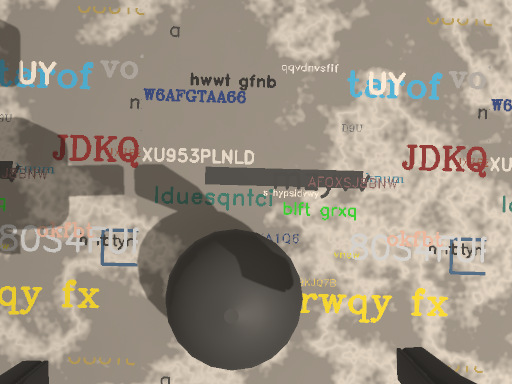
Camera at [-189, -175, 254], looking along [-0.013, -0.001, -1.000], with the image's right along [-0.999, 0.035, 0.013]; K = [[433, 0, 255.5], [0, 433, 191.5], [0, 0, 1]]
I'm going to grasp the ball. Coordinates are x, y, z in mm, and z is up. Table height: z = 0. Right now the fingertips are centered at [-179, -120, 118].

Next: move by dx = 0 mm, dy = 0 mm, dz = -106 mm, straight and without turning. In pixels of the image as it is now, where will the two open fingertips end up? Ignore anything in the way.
[137, 295] and [332, 288]

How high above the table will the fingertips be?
12 mm

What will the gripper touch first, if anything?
Nothing
